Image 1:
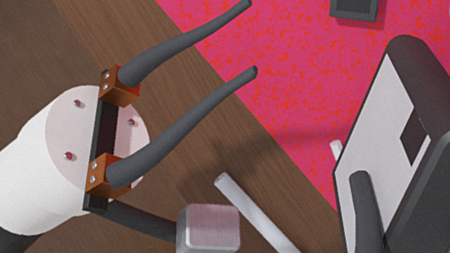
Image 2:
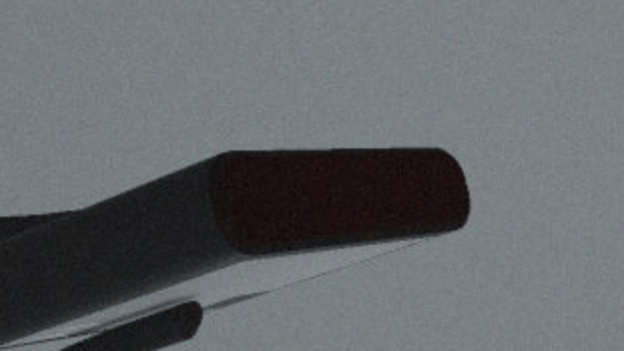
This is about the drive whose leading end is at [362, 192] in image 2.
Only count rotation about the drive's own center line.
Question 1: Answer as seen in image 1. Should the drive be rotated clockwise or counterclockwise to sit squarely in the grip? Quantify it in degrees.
19° counterclockwise
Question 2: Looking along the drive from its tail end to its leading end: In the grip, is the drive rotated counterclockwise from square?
No
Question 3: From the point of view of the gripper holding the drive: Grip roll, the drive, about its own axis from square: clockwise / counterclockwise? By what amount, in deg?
19° clockwise
